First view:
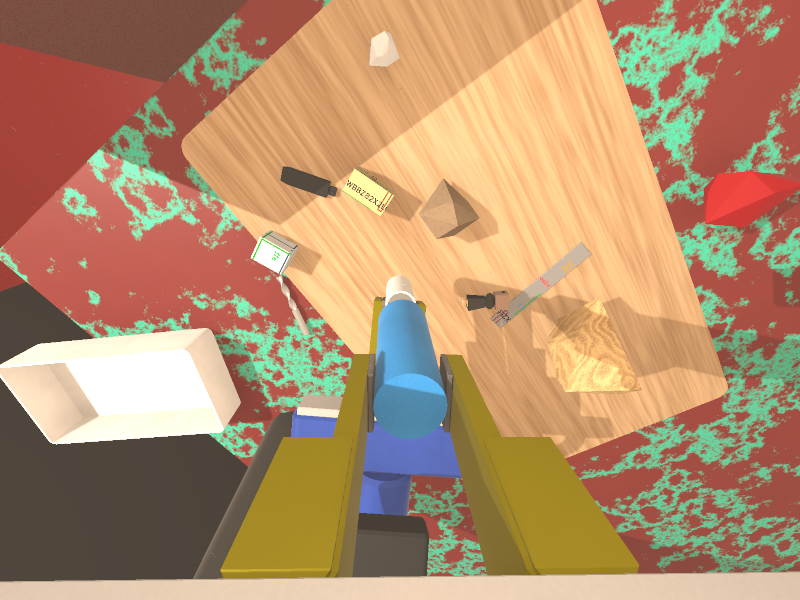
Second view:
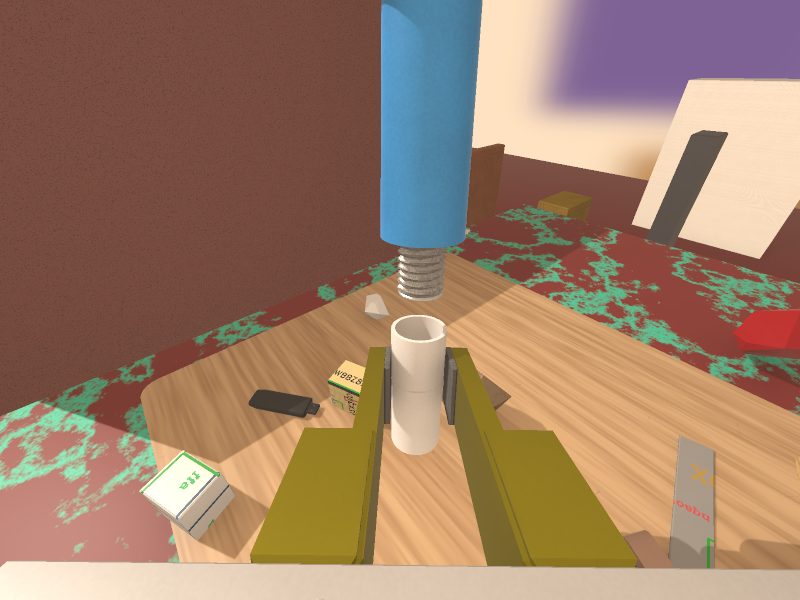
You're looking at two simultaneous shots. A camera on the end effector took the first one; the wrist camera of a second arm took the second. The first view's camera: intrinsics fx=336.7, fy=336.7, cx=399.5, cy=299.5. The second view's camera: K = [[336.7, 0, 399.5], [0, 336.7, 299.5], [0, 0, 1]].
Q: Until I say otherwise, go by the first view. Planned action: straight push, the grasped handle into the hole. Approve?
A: Yes. It's lined up and straight, so guide it straight in.
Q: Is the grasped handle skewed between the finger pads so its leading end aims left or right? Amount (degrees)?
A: 0°
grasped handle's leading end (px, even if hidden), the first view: (401,312)
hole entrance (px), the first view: (400,305)
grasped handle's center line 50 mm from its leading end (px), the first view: (404,343)
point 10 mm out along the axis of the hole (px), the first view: (401,310)
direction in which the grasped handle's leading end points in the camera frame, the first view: [-0.02, -0.26, 0.97]
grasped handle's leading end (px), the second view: (420,292)
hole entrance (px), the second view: (419,327)
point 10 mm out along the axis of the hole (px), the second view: (420,302)
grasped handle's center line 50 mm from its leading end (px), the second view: (426,129)
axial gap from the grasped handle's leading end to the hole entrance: 14 mm
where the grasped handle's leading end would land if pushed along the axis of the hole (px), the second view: (419,327)
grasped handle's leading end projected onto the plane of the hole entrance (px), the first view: (400,305)
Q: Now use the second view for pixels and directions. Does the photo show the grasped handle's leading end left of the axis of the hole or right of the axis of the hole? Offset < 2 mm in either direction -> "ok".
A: ok
